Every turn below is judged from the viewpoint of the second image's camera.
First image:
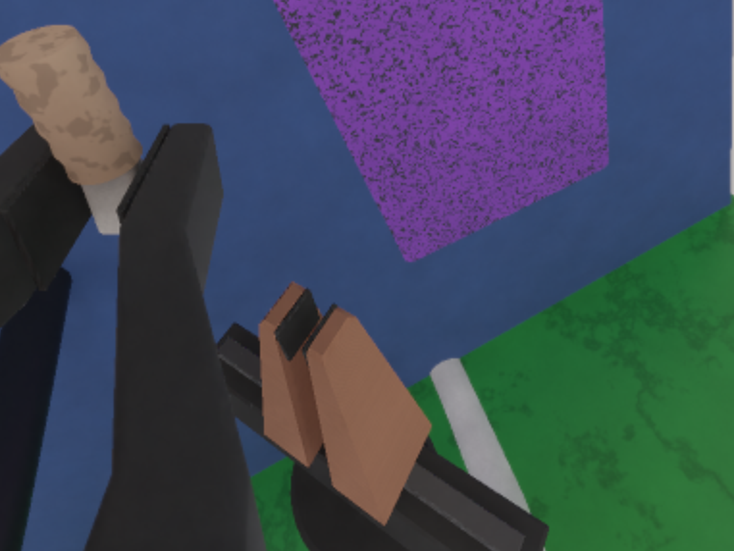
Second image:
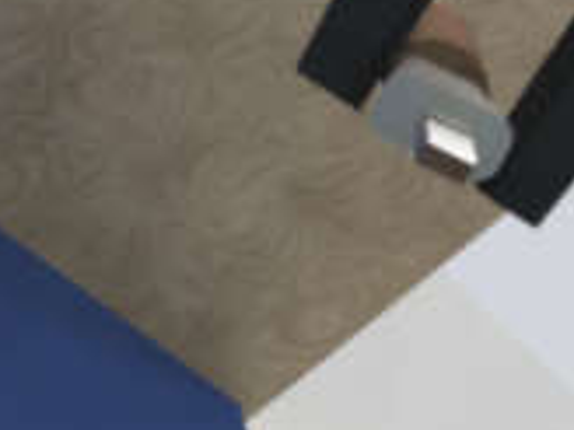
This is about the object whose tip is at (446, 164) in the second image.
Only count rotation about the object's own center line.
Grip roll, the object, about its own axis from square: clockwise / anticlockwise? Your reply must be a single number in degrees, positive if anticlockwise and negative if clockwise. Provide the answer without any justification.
6
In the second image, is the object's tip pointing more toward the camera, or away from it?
toward
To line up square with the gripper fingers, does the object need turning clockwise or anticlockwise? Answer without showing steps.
clockwise
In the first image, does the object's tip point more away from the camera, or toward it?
away
